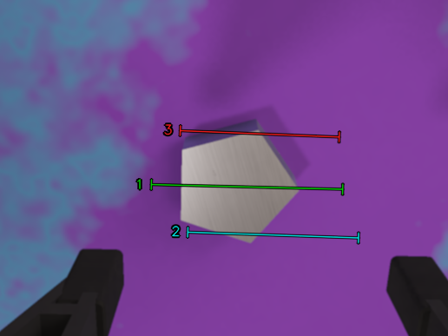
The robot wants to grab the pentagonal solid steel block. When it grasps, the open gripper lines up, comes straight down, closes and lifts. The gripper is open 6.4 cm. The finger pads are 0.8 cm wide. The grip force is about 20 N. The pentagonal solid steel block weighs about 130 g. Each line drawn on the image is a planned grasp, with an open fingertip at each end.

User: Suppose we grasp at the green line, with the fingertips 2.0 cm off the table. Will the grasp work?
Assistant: No.
